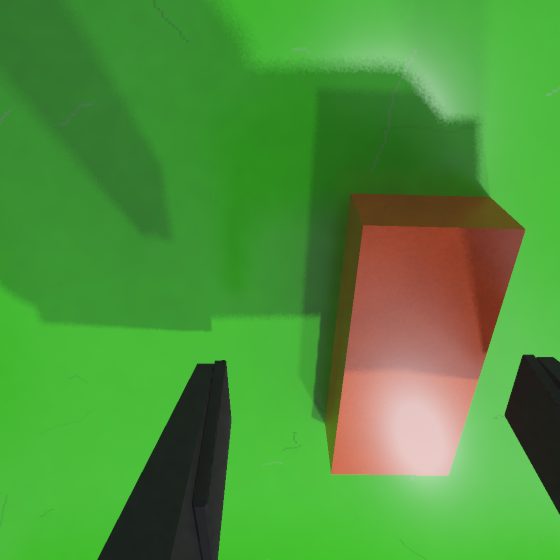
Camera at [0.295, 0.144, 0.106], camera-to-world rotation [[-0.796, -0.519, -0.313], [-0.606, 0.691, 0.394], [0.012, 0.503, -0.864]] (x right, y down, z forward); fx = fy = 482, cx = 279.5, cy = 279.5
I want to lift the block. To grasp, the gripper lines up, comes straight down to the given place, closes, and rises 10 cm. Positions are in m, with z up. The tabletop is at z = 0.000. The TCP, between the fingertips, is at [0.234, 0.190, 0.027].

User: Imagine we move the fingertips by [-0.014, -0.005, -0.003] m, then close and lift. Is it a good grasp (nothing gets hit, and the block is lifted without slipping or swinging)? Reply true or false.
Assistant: false
